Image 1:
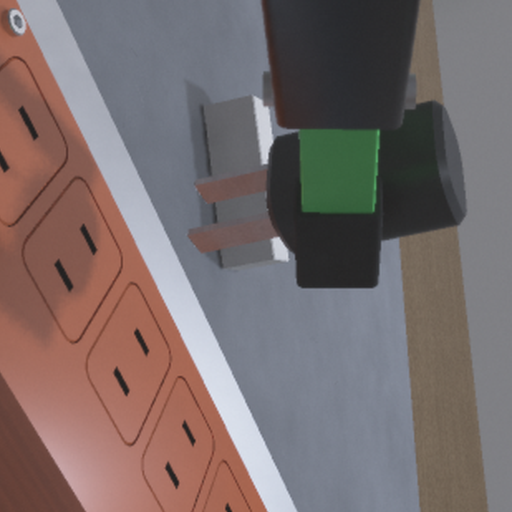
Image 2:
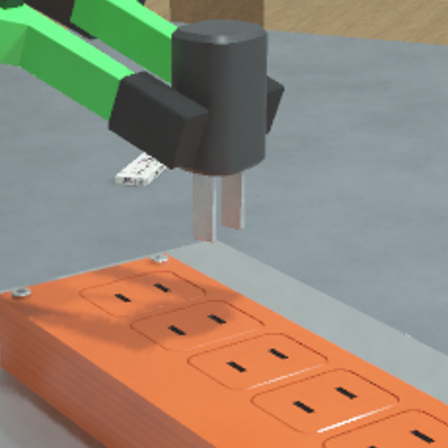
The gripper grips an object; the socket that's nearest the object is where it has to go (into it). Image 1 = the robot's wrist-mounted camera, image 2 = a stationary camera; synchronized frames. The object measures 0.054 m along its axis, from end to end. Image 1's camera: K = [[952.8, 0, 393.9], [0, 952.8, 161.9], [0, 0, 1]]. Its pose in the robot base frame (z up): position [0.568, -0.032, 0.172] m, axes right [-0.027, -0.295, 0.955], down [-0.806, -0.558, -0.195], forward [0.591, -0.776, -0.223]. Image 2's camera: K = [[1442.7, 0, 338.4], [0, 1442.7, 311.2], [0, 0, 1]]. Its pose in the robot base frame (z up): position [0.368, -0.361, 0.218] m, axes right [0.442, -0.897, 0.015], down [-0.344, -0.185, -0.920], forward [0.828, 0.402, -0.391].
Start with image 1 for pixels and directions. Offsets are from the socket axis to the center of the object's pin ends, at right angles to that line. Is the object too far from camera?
Yes
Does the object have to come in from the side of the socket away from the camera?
Yes
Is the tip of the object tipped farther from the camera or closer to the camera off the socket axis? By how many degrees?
1 degree closer
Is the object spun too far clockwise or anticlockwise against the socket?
anticlockwise
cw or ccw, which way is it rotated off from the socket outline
ccw
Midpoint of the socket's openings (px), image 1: [76, 257]
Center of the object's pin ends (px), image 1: [196, 216]
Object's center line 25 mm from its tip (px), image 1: [312, 191]
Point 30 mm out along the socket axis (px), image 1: [212, 230]
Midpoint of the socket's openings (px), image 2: [196, 324]
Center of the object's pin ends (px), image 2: [218, 233]
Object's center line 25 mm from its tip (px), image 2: [219, 140]
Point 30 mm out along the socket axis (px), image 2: [194, 218]
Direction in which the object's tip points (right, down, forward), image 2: [-0.04, 0.93, 0.37]
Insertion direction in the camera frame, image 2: [-0.01, 0.92, 0.39]
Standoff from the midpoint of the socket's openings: 24.3 mm
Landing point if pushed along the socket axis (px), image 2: [220, 318]
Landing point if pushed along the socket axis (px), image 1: [90, 237]
